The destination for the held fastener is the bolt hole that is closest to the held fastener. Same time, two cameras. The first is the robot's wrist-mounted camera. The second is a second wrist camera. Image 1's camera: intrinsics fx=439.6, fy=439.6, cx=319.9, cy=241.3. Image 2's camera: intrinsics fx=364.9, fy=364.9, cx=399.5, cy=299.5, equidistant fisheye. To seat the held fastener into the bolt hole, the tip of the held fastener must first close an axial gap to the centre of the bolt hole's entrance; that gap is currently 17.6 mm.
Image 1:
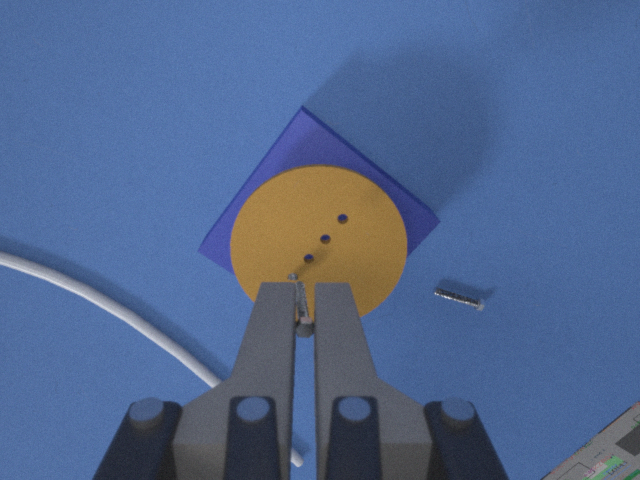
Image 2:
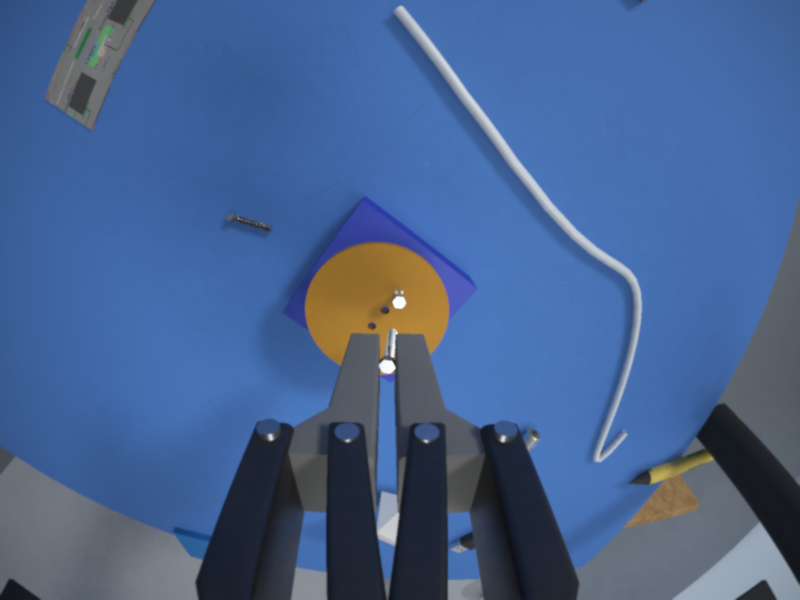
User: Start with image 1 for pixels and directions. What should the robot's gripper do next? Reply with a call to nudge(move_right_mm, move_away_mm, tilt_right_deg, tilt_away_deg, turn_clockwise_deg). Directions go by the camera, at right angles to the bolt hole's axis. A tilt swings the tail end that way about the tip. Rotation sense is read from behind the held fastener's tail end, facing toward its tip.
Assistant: nudge(2.8, 0.2, -5, -1, 0)
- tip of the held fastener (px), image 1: (299, 285)
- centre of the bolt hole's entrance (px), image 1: (308, 258)
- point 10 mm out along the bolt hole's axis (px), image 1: (308, 273)
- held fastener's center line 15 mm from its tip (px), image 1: (303, 314)
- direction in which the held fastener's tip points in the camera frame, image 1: [-0.11, -0.41, 0.91]
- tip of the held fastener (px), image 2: (392, 332)
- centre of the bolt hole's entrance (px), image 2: (385, 310)
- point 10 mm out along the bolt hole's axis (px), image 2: (384, 322)
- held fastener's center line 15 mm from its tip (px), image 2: (388, 354)
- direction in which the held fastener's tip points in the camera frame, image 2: [0.06, -0.38, 0.92]
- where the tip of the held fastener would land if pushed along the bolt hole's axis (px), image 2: (392, 310)
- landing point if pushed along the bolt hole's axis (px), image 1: (300, 258)
